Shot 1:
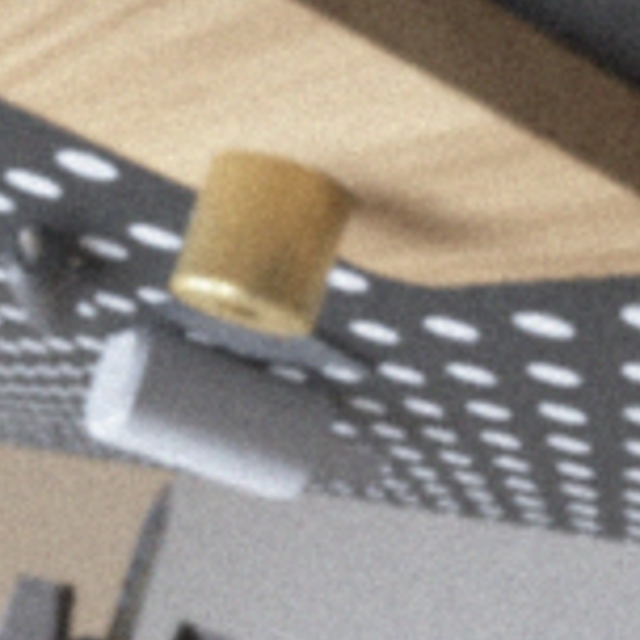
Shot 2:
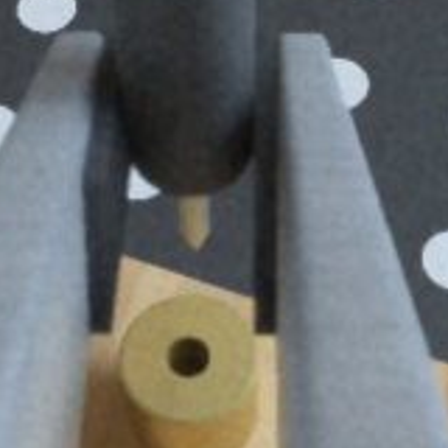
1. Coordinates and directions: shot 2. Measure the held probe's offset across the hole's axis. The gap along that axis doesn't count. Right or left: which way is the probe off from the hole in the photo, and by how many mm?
Right, 1.3 mm

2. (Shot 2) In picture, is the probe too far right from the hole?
Yes

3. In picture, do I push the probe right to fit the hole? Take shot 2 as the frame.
No

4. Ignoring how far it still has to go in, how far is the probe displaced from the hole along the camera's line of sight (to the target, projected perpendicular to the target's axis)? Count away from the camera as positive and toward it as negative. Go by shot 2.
+3.1 mm

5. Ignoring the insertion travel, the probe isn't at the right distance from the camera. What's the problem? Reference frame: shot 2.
It's too far from the camera.
